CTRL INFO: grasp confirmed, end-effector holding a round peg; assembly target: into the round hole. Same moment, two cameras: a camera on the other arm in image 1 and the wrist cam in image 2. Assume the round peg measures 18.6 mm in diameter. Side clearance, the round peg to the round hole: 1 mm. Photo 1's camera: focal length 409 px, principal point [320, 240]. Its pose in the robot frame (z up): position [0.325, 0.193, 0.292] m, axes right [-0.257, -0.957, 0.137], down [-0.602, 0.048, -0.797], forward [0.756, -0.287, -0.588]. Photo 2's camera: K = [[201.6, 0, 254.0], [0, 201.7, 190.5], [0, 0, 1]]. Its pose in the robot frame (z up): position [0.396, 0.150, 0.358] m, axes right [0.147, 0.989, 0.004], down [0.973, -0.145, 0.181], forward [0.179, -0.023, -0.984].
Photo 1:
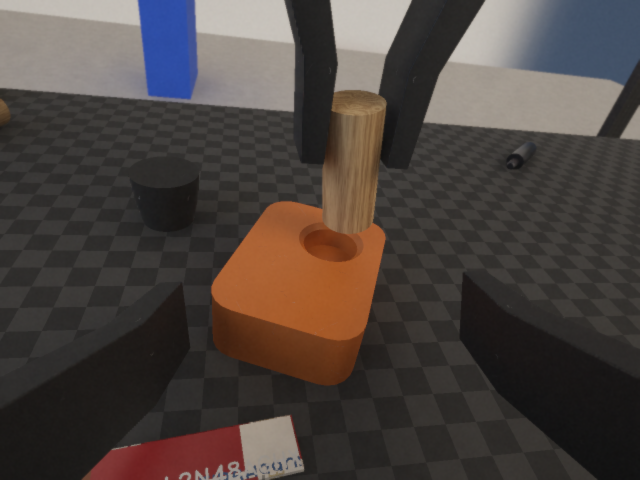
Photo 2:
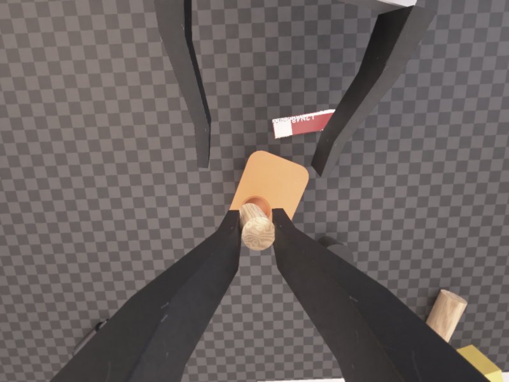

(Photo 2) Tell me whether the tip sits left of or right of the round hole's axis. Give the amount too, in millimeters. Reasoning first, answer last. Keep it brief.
Tip at [249, 215], round hole at [255, 210]
Gap along the axis ≈ 10.6 mm
Pushed straight in, it lands at [249, 211]
Its miss has a component of 5.6 px left
Scale that way ≈ 1.25 px/mm
Offset = 5.6 / 1.25 = 4.5 mm
Final answer: Left, 4.5 mm
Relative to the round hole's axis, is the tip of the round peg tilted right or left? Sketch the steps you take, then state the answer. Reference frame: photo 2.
Tip at [249, 215]
30 mm back along its center line: [255, 226]
If it were straight, that would be at [248, 230]
The difference has a component of 6.9 px right
At about 1.66 px/mm, that's 6.9 / 1.66 = 4.2 mm
Its tail end leans asin(4.2 / 30) = 8° that way, so its tip points left
Final answer: Left
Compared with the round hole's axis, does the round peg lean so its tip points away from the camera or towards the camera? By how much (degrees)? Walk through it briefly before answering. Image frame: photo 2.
Tip at [249, 215]
30 mm back along its center line: [255, 226]
If it were straight, that would be at [248, 230]
The difference has a component of 3.4 px towards the camera
At about 1.58 px/mm, that's 3.4 / 1.58 = 2.2 mm
Its tail end leans asin(2.2 / 30) = 4° that way, so its tip points away from the camera
Final answer: Away, 4°
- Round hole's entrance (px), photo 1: [331, 240]
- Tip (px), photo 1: [347, 217]
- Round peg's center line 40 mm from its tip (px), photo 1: [354, 112]
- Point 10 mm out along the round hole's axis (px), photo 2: [255, 214]
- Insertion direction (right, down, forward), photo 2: [0.00, -0.18, 0.98]
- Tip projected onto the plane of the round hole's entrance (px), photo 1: [342, 240]
